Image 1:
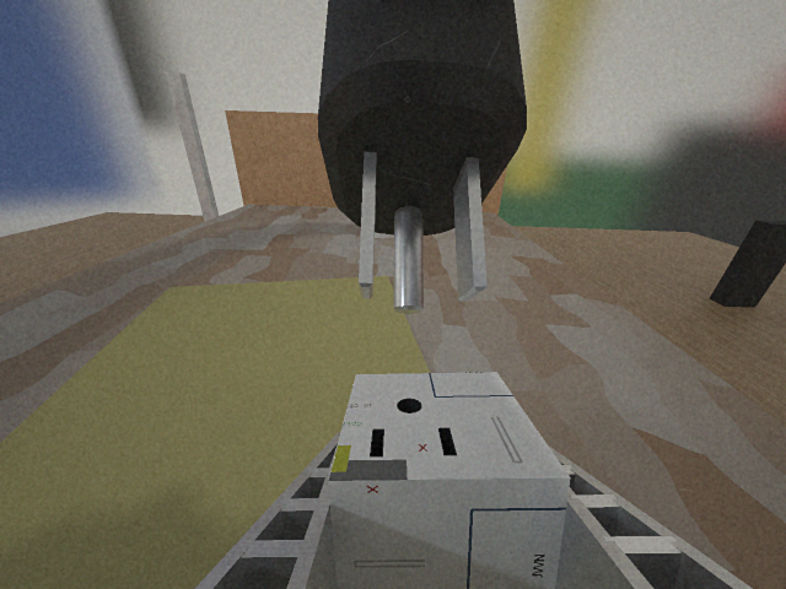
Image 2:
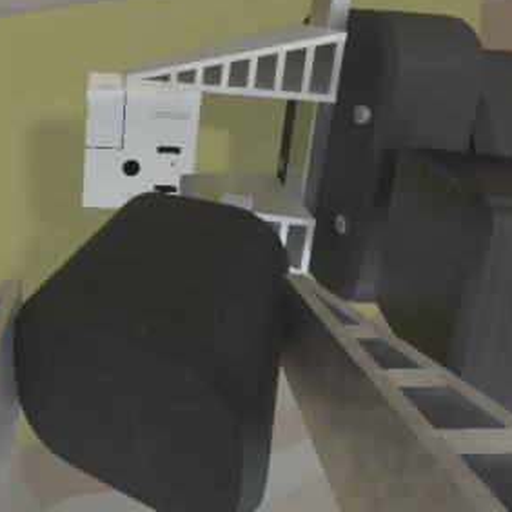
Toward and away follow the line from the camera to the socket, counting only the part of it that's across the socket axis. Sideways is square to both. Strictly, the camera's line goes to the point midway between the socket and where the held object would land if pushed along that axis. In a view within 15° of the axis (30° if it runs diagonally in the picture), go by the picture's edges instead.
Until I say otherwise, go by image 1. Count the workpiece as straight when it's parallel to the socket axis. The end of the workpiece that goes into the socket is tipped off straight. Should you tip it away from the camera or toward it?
away
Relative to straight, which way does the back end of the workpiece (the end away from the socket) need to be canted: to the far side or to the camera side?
Camera side
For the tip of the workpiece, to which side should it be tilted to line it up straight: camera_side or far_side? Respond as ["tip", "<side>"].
["tip", "far_side"]
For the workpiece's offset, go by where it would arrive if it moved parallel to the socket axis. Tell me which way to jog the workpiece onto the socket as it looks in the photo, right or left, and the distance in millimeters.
Left, 0.7 millimeters
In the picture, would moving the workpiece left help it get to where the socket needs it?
Yes
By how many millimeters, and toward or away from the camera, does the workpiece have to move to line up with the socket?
12.4 mm away from the camera.
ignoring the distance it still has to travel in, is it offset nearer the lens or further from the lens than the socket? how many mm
nearer the lens, 12.4 mm
